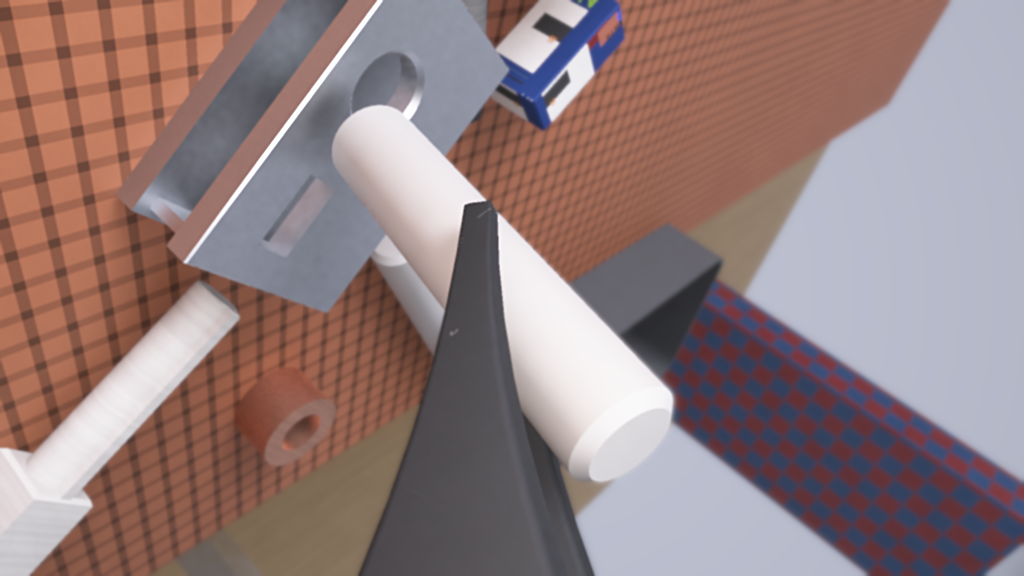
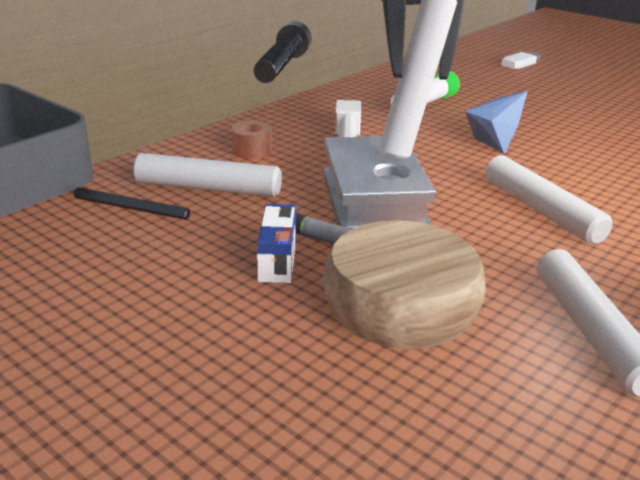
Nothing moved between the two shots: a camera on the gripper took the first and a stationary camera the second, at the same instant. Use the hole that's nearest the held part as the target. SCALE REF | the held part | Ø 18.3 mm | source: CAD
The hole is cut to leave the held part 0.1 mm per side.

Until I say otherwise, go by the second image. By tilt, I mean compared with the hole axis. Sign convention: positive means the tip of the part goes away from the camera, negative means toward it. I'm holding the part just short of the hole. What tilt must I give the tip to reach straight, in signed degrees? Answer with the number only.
12
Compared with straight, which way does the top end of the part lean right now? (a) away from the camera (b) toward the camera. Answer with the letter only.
a
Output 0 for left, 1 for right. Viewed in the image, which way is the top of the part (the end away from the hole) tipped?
1
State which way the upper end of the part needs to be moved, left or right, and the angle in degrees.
Left, 12 degrees
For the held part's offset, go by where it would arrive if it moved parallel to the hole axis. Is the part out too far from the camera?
Yes
